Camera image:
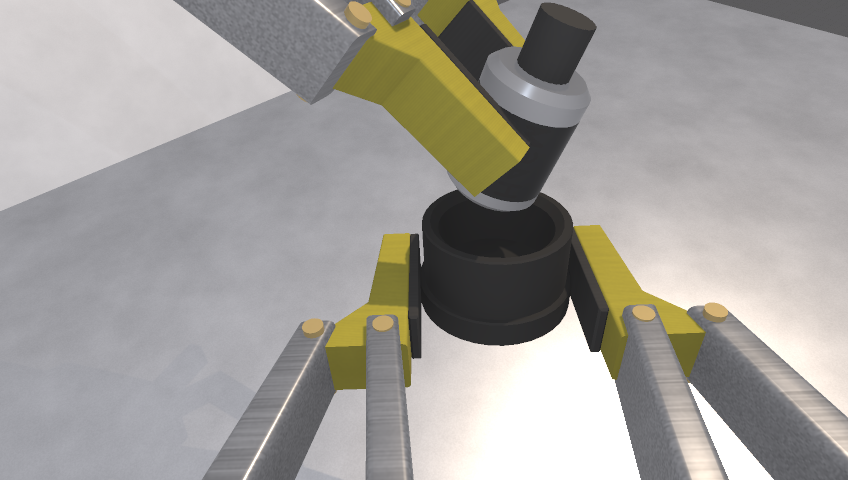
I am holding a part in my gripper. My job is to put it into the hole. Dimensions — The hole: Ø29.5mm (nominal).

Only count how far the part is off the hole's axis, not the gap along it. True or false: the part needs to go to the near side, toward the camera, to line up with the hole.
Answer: True

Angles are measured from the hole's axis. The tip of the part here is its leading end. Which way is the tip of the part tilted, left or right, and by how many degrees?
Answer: Left, 20.1 degrees

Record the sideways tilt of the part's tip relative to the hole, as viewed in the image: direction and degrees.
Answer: Left, 20.1°

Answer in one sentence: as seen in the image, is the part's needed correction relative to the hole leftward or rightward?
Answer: Its needed correction is rightward.

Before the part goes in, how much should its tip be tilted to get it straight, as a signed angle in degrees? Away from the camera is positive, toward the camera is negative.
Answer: -6.5°

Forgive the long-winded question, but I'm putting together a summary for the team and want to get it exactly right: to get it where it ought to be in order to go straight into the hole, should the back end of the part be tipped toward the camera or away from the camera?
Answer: Away
